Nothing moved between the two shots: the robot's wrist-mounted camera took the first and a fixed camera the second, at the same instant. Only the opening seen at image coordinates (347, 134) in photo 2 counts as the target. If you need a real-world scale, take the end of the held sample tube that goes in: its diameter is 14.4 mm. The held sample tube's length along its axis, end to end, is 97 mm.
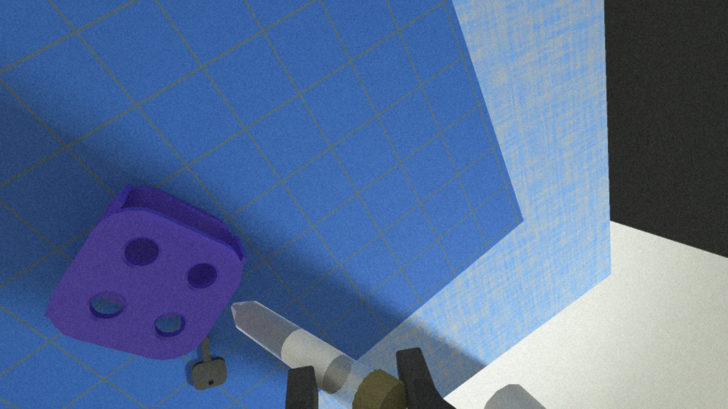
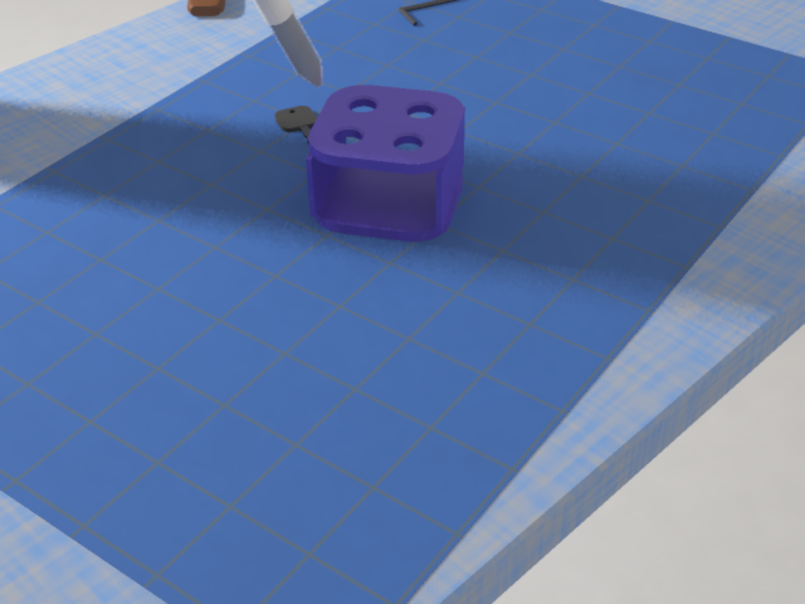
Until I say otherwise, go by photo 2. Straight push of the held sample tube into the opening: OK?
Not yet. Tilt the held sample tube's tail end 20.6 degrees to the right and 11.3 degrees further from the camera, pivoting on its tip. Move the held sample tube 13 mm to the right and 1 mm further from the camera. Then guide it straight in.
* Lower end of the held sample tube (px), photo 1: x=234, y=306
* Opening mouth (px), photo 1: x=202, y=277
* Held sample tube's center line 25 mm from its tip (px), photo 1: x=263, y=325
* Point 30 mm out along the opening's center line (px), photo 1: x=205, y=305
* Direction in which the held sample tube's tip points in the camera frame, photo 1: [-0.74, -0.16, 0.66]
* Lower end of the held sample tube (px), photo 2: x=319, y=85
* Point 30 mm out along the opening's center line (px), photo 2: x=345, y=84
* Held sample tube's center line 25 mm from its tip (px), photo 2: x=298, y=49
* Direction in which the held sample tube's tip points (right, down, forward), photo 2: [0.35, 0.56, 0.75]
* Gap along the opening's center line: 31 mm
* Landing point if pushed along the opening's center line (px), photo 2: x=323, y=137
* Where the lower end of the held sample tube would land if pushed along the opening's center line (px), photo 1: x=227, y=277
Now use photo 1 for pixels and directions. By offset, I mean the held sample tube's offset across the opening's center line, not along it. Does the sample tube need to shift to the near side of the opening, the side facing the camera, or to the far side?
near
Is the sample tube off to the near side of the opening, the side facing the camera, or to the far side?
far
